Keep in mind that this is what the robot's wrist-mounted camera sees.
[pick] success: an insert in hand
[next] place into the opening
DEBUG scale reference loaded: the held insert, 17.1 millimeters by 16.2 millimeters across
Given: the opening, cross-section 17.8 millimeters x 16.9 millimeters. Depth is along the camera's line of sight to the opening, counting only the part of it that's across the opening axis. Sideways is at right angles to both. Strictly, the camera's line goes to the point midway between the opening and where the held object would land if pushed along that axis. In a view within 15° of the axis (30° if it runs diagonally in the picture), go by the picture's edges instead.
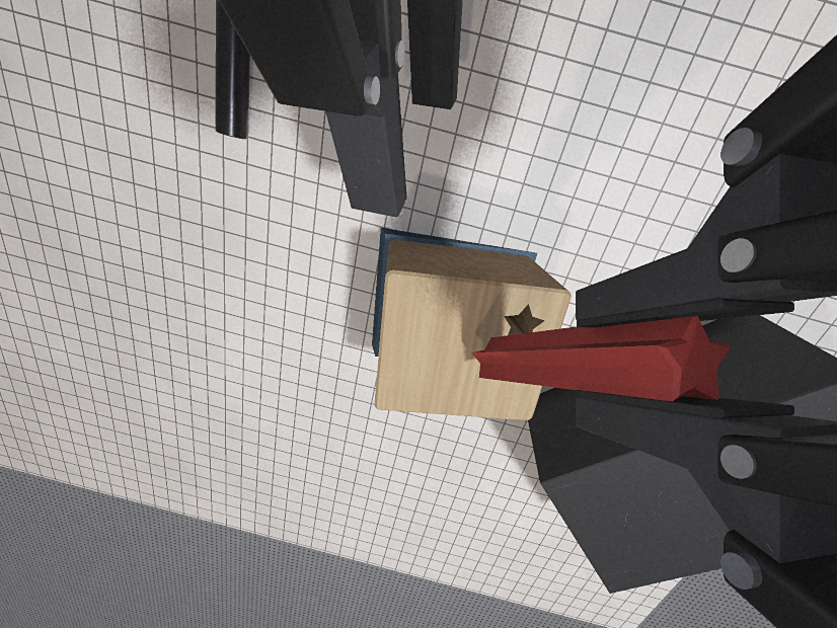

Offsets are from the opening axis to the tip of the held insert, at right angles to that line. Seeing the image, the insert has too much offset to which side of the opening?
The left
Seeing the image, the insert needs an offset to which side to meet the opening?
The right
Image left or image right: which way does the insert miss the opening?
Image left
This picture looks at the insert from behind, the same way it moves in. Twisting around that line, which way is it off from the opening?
Counterclockwise.
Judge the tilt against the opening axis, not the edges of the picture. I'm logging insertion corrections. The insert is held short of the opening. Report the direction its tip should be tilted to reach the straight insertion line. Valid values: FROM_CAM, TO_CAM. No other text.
TO_CAM
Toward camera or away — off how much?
2.1 mm away from the camera.
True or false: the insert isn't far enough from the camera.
False
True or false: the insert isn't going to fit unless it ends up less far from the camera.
True
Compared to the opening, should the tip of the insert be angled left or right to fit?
Right.
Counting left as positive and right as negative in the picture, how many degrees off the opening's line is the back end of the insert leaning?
-23.6°
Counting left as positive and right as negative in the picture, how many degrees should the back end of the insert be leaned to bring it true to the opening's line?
23.6°
